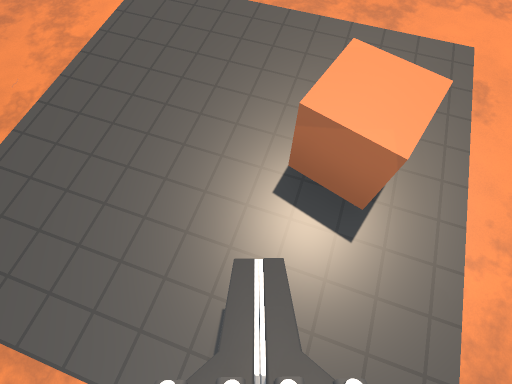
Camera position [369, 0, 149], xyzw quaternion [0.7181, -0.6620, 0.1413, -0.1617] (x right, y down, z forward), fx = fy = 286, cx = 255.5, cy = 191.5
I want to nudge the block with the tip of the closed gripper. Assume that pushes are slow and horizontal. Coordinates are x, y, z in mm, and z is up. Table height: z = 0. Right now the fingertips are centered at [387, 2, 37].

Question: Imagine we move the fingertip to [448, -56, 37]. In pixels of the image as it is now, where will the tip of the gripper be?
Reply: [393, 146]

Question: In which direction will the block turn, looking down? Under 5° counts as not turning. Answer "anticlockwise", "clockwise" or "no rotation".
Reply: anticlockwise
